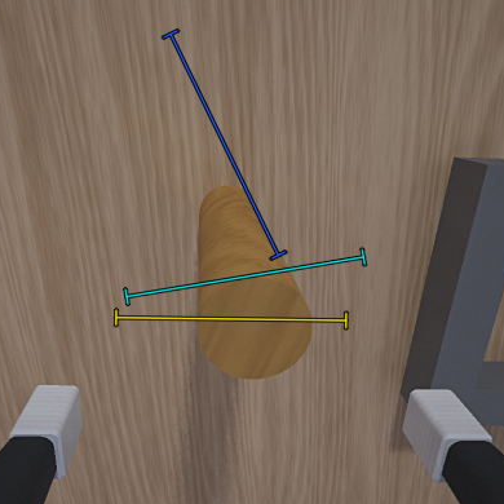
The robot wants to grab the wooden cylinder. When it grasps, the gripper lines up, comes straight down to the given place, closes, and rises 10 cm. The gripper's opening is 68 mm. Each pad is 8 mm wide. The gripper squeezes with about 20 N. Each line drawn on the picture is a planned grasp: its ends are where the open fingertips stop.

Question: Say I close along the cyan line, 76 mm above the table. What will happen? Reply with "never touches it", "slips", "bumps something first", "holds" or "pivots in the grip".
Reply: holds
